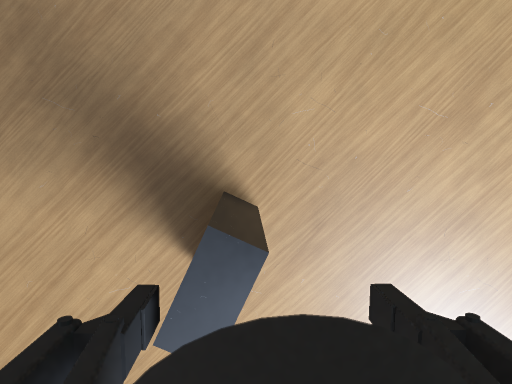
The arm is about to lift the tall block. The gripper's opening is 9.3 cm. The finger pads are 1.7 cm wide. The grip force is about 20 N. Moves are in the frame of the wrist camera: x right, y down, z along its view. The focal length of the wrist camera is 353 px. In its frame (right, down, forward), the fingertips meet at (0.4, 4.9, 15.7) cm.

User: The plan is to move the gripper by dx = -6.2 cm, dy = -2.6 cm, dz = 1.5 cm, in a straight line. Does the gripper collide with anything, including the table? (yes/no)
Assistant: yes

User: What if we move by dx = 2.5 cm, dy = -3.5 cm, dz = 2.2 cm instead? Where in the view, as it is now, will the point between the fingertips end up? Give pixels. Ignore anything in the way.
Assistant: (313, 219)

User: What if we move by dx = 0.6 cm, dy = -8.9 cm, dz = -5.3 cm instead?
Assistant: (290, 56)

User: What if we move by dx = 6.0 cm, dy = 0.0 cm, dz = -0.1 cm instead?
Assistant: (402, 302)

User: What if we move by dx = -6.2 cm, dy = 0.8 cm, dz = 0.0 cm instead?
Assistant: (125, 320)

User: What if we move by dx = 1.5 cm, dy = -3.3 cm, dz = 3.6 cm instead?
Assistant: (291, 221)

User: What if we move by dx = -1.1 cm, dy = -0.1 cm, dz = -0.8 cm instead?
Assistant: (240, 305)

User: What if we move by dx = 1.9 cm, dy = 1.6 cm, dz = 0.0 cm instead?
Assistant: (307, 337)

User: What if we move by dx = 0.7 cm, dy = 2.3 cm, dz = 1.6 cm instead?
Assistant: (279, 340)
